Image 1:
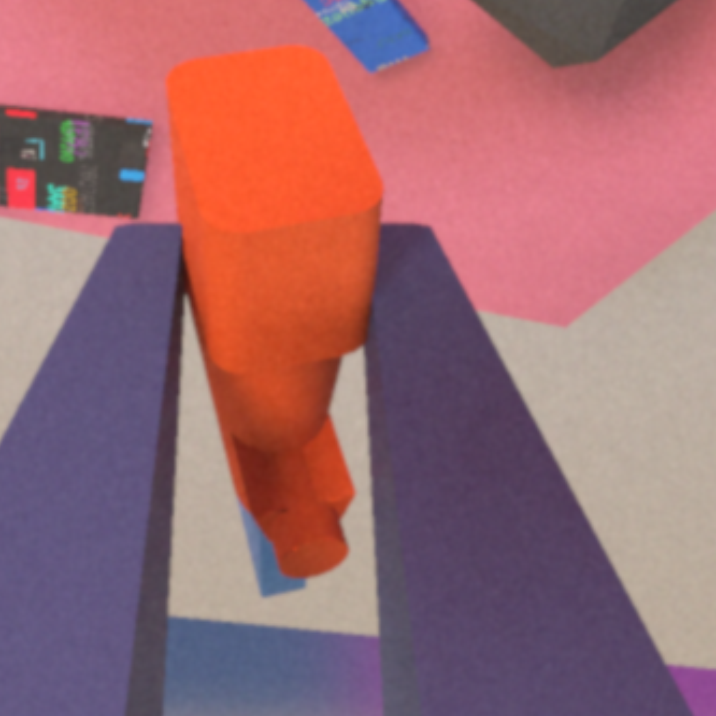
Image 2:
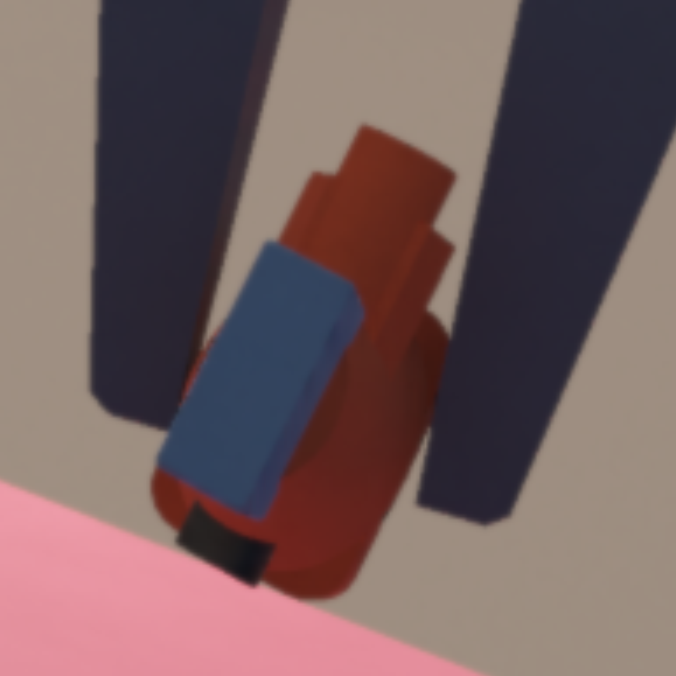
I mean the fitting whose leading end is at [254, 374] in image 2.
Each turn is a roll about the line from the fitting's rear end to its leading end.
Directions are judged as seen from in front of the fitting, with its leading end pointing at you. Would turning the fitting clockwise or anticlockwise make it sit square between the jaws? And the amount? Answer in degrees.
anticlockwise, 13°
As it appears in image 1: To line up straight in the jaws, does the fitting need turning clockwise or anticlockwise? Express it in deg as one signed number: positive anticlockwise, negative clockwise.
-13
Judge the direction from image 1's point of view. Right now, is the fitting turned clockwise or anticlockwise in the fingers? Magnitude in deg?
anticlockwise, 13°
